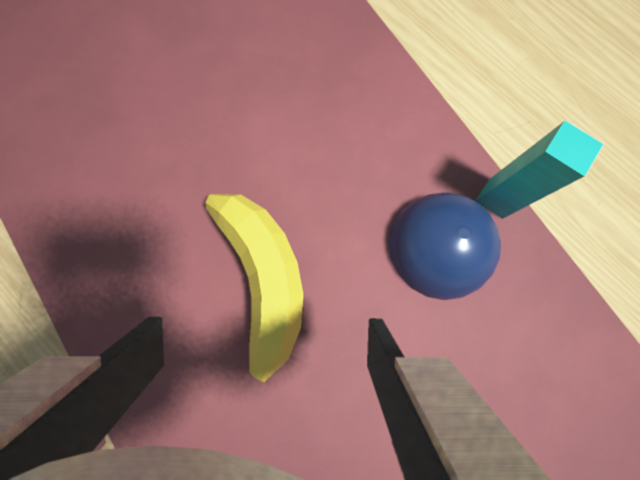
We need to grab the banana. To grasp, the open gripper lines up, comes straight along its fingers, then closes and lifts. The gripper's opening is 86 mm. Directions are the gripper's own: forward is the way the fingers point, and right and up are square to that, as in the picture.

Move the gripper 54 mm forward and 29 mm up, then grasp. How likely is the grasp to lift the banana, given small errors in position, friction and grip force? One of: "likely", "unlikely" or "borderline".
unlikely
